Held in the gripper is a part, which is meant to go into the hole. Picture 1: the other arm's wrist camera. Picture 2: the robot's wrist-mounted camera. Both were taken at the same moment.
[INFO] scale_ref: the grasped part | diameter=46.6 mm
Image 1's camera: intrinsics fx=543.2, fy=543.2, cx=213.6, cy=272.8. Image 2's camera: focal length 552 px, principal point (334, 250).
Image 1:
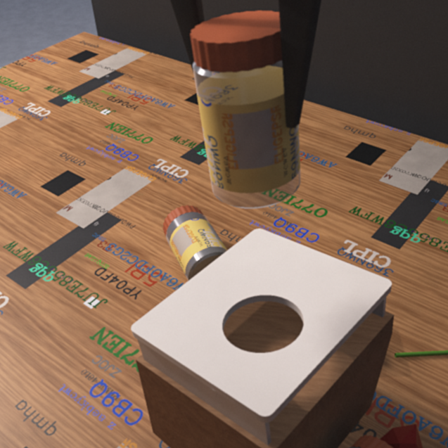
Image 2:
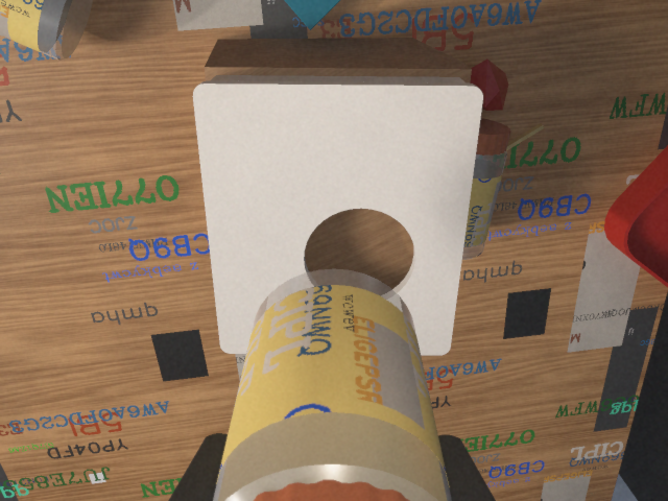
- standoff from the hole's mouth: 79.9 mm
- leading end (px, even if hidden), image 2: (333, 335)
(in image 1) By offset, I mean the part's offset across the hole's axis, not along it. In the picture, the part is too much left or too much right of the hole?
Too much right
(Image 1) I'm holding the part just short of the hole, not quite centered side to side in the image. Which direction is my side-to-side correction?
Leftward.
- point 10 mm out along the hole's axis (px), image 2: (360, 271)
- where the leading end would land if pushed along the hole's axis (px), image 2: (334, 220)
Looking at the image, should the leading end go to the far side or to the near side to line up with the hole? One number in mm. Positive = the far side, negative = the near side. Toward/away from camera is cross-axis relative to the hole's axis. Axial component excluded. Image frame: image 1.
-21.1
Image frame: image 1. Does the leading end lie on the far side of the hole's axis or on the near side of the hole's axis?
far side
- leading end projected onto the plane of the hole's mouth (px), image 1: (267, 297)
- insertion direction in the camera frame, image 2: [0.00, -0.46, 0.89]
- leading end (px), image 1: (256, 186)
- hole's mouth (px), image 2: (359, 259)
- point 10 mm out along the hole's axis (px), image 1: (261, 310)
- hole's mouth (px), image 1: (262, 322)
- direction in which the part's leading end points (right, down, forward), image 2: [0.00, -0.46, 0.89]
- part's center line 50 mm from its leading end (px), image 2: (332, 479)
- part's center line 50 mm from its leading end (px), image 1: (247, 94)
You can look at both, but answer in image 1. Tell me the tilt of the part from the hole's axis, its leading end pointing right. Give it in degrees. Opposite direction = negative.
0
